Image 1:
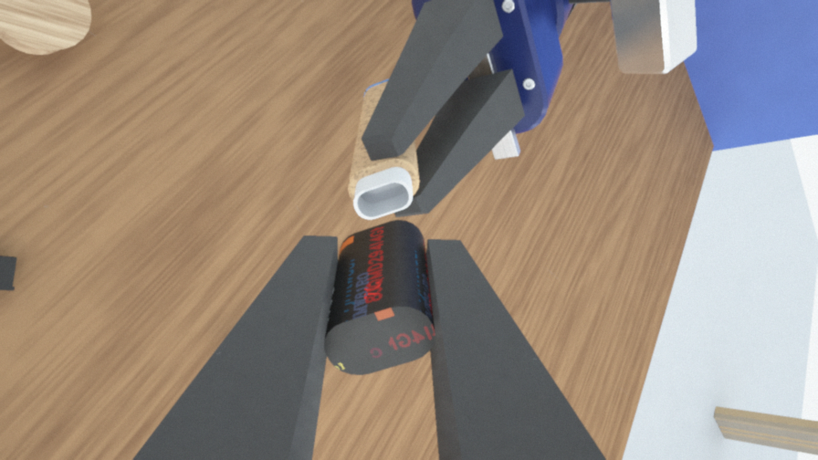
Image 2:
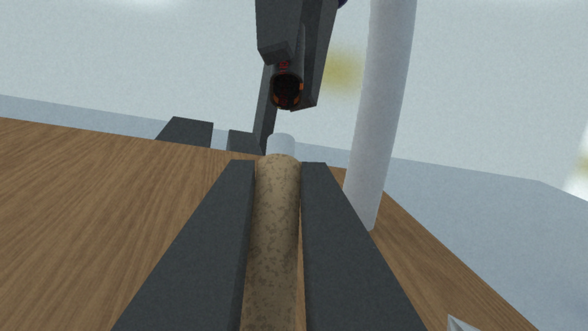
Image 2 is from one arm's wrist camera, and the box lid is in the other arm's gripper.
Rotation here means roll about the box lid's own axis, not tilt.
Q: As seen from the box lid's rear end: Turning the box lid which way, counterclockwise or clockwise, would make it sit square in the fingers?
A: clockwise
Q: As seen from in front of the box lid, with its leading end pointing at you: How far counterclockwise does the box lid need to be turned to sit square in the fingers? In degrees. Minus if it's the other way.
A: 22
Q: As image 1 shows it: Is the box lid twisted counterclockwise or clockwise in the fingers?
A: counterclockwise
